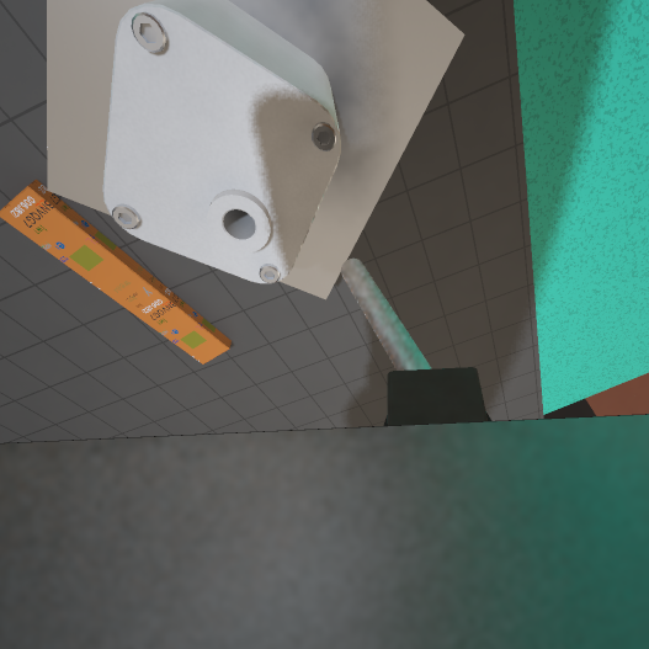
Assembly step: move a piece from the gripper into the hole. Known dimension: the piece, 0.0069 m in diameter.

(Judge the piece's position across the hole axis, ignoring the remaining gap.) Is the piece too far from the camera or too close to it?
Too far from the camera, by 8 mm.

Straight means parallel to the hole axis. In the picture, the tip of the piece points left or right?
left

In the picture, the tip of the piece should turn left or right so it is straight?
right

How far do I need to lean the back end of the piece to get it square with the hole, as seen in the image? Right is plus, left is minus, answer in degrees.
-14°

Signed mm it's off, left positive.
-30 mm
